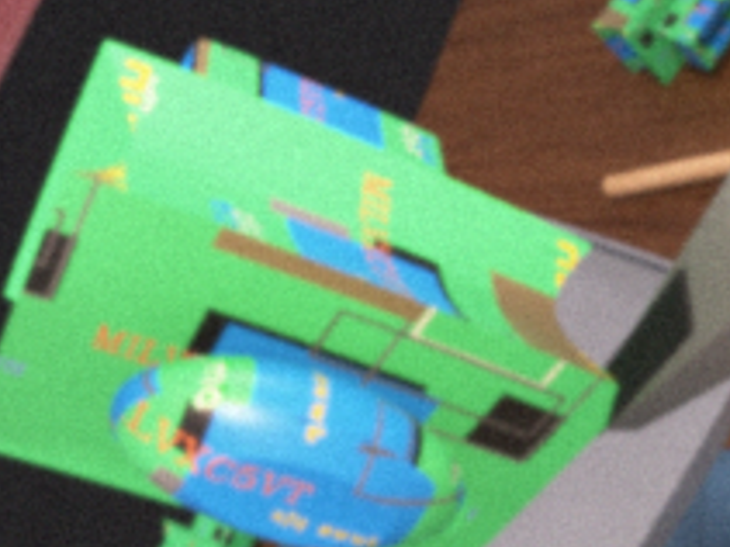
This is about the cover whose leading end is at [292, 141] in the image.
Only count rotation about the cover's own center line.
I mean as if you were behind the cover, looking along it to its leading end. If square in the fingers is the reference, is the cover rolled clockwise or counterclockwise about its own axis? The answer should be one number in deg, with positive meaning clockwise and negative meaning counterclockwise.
+25.1

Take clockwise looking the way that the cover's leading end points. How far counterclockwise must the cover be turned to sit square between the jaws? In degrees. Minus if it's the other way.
+25.1

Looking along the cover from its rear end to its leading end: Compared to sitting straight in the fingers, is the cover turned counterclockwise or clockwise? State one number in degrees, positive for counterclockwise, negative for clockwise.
-25.1
